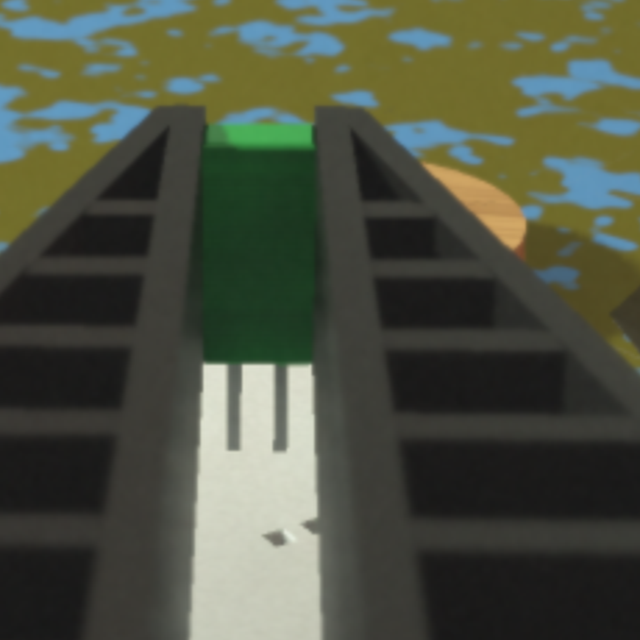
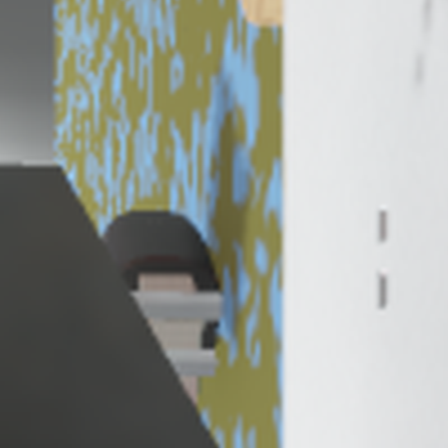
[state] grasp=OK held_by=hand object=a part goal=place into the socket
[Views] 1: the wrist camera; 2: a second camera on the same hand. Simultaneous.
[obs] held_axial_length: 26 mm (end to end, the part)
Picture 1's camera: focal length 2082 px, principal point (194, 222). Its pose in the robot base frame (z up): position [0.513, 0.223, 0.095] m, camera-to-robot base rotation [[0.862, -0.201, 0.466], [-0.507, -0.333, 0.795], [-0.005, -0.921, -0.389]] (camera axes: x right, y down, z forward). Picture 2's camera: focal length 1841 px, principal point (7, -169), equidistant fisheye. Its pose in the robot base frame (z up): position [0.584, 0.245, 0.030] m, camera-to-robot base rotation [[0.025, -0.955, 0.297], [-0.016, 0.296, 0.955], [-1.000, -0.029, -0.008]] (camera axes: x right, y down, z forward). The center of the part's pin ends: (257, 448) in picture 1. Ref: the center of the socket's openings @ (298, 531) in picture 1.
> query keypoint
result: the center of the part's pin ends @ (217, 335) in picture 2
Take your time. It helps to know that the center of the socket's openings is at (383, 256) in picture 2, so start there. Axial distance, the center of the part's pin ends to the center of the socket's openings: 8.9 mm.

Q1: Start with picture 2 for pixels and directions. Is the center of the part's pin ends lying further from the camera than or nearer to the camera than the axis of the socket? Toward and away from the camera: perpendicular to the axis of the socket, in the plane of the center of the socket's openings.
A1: Nearer
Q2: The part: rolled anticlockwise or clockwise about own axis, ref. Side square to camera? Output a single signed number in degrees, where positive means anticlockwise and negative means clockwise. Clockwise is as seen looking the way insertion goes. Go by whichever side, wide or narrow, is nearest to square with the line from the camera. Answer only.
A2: -31
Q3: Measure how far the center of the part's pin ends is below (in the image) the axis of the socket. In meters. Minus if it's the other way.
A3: +0.0042
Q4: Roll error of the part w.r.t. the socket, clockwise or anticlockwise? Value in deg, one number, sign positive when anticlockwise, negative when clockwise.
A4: -32
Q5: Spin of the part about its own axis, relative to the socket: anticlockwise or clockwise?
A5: Clockwise
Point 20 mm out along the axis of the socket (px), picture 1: (302, 301)
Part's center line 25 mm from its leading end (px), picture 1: (259, 139)
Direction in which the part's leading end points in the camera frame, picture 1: [0.00, 0.92, 0.39]
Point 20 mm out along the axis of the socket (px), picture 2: (5, 252)
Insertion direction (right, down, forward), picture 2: [1.00, 0.03, 0.01]
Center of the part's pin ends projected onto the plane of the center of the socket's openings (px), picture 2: (385, 334)
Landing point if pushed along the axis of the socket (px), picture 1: (256, 548)
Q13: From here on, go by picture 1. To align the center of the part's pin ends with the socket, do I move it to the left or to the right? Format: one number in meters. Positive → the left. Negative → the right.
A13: -0.0033
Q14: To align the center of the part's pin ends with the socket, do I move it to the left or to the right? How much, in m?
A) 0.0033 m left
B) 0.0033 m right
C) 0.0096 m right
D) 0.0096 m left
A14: B
